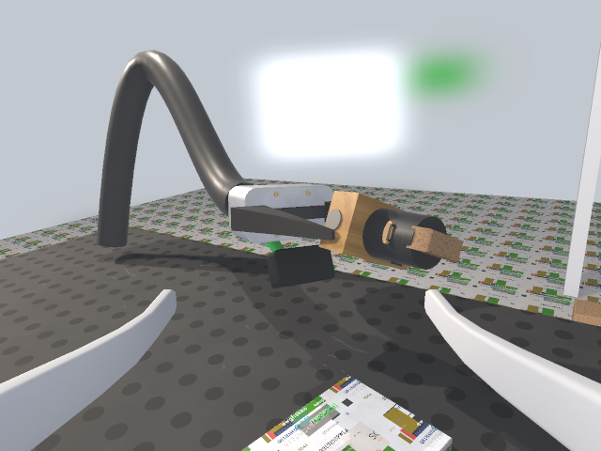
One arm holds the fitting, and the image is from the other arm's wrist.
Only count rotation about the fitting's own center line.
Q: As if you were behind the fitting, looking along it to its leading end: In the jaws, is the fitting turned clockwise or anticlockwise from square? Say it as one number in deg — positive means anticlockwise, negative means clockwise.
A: 19

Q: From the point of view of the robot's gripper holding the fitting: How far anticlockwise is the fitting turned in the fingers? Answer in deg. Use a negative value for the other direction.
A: 19

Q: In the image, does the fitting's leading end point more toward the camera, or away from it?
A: toward

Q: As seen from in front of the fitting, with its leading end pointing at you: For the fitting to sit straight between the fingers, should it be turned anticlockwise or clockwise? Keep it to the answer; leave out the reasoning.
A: anticlockwise
